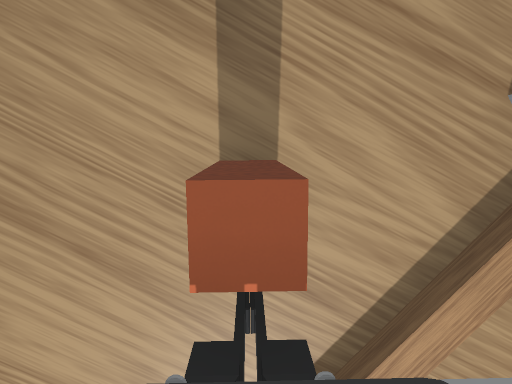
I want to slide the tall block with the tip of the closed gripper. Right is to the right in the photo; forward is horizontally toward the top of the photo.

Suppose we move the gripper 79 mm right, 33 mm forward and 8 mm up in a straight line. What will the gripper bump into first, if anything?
Nothing
